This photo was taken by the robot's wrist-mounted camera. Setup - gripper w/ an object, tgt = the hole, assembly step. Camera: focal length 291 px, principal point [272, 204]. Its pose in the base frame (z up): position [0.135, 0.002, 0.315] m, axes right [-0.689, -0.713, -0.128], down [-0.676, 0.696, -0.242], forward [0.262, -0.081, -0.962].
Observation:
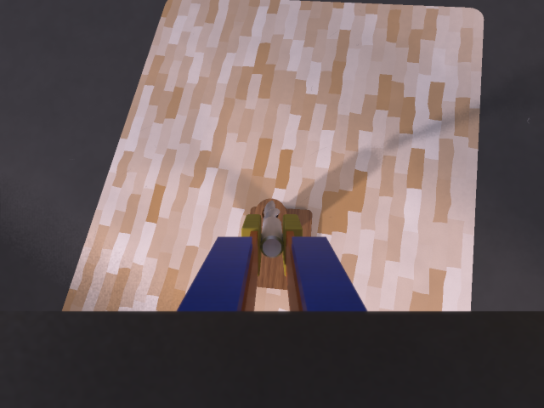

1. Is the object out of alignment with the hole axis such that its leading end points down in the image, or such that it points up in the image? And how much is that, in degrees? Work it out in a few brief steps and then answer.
Leading end at [272, 207]
50 mm back along its center line: [272, 225]
If it were straight, that would be at [261, 189]
The difference has a component of 34.3 px down in the image
At about 1.54 px/mm, that's 34.3 / 1.54 = 22.3 mm
Its back end leans asin(22.3 / 50) = 26° that way, so its leading end points up in the image
Answer: up, 26°

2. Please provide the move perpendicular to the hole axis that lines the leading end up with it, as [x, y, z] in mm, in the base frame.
[0.2, 3.9, 0.0]

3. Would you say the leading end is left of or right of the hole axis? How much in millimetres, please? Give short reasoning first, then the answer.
Leading end at [272, 207], hole at [270, 213]
Gap along the axis ≈ 11.0 mm
Pushed straight in, it lands at [273, 210]
Its miss has a component of 3.4 px right
Scale that way ≈ 1.19 px/mm
Offset = 3.4 / 1.19 = 2.9 mm
Answer: right, 2.9 mm

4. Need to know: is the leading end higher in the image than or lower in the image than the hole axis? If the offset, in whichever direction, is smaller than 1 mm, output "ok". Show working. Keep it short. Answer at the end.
Leading end at [272, 207], hole at [270, 213]
Gap along the axis ≈ 11.0 mm
Pushed straight in, it lands at [273, 210]
Its miss has a component of 3.0 px up in the image
Scale that way ≈ 1.17 px/mm
Offset = 3.0 / 1.17 = 2.6 mm
Answer: higher

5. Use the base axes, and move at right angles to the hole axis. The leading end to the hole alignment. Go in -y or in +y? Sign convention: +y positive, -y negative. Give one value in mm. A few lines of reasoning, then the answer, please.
Move right ≈ -2.9 mm, along [-0.69, -0.72, 0.00]
Move down in the image ≈ 2.6 mm, along [-0.72, 0.69, 0.00]
y: -2.9 × -0.72 + 2.6 × 0.69 = 3.9 mm
Answer: +3.9

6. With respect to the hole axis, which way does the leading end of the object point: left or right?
left

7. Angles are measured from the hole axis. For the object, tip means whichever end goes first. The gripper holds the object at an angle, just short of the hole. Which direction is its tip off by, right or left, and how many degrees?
Left, 7 degrees

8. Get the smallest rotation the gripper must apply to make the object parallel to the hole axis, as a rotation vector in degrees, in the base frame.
[14, 24, 0]

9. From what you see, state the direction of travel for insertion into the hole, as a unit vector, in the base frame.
[0.00, 0.00, -1.00]

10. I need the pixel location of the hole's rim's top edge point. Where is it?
[270, 205]

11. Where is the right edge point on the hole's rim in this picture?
[278, 213]

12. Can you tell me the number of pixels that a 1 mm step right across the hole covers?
1.2

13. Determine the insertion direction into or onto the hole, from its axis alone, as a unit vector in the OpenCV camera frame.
[0.13, 0.24, 0.96]

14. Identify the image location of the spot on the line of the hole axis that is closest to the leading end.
[268, 210]
